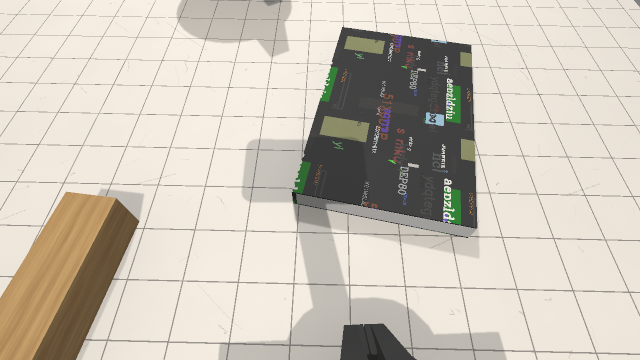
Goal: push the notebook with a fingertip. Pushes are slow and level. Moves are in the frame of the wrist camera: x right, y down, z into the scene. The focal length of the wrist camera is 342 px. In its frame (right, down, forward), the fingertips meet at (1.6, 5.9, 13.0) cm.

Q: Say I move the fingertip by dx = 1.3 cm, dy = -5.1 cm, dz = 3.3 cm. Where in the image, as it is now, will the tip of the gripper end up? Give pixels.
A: (382, 194)

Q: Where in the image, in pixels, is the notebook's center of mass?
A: (393, 113)

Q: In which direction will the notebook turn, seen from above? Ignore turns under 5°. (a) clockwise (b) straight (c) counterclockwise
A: b

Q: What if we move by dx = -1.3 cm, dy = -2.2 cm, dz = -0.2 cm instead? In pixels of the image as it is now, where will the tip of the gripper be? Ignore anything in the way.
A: (329, 277)

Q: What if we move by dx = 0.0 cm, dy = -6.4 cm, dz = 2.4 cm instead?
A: (356, 167)
